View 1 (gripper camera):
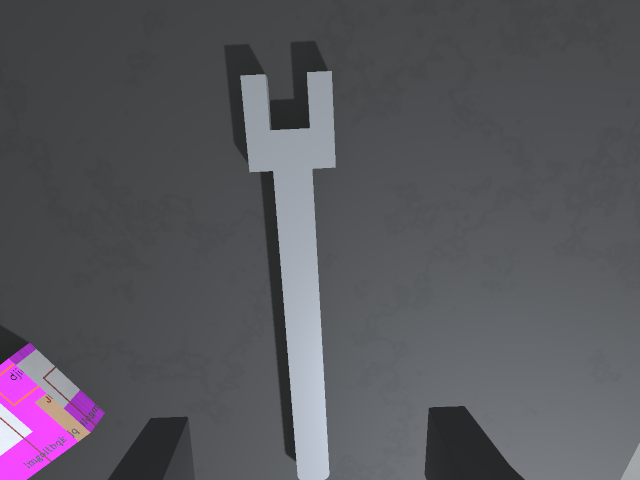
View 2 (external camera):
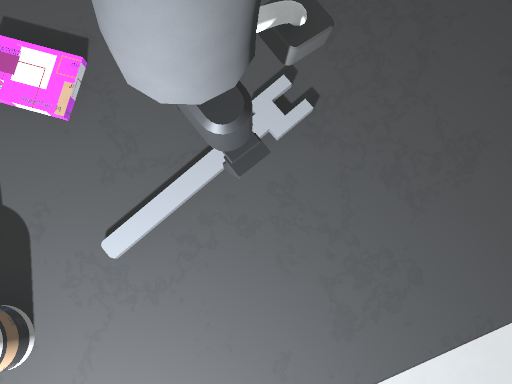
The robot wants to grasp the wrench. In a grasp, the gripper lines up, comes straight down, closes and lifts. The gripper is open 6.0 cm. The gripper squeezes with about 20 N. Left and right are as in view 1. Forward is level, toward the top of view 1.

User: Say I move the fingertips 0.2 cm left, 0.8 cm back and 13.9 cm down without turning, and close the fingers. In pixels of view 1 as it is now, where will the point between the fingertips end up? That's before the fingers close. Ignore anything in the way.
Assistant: (302, 285)

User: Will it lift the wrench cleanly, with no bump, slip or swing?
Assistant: Yes
